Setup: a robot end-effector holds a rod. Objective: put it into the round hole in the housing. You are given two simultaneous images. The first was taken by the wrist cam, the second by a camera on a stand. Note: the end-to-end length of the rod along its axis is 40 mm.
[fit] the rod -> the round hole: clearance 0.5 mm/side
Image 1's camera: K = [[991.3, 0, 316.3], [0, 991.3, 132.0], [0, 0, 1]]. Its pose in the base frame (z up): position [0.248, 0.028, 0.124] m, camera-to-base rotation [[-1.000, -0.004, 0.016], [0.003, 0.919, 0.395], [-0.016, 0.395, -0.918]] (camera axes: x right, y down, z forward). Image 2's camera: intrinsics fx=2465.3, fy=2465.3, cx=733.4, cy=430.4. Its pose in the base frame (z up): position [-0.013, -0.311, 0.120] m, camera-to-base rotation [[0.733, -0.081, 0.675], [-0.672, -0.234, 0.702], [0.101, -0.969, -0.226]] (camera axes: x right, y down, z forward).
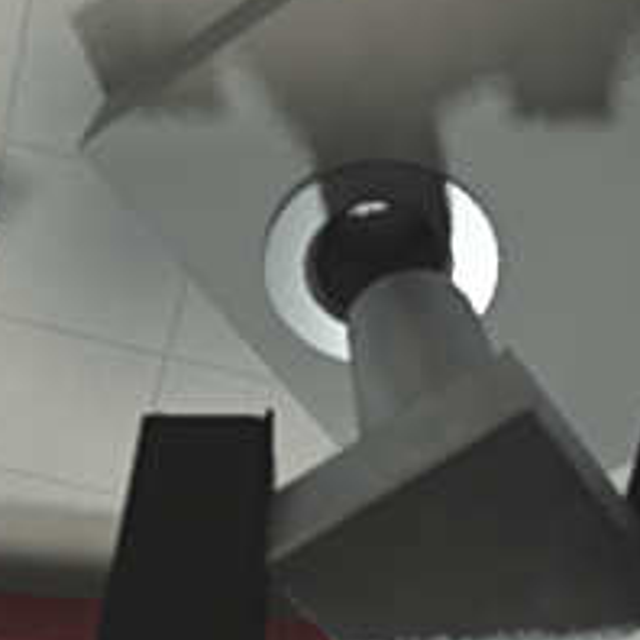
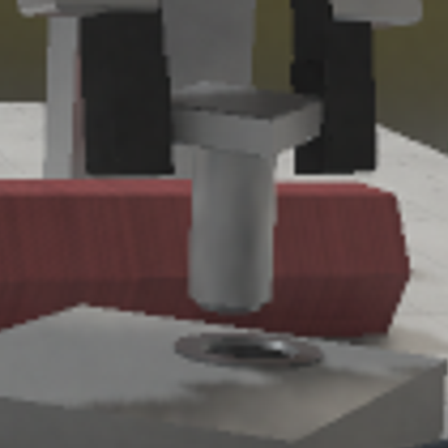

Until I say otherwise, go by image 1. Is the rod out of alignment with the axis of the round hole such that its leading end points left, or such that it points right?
Left
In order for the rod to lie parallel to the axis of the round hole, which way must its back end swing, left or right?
Left
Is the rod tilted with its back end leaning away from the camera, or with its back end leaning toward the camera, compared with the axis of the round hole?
Toward
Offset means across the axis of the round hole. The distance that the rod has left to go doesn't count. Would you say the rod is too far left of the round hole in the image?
No
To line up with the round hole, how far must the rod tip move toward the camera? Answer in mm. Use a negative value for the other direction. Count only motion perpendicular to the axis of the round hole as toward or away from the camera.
3
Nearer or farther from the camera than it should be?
farther
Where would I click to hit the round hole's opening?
[379, 267]
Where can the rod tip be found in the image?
[410, 320]
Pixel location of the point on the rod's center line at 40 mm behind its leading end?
[477, 584]
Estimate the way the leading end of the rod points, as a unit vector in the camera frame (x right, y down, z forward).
[-0.04, -0.34, 0.94]
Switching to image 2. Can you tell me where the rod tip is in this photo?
[230, 305]
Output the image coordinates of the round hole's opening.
[248, 348]
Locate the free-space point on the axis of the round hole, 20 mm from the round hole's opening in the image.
[254, 246]
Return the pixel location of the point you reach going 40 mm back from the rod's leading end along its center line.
[236, 100]
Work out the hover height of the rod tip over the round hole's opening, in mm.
8 mm
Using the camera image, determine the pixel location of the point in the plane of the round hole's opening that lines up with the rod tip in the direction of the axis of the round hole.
[227, 346]
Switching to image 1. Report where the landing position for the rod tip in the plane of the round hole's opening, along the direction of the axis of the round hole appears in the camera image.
[406, 283]
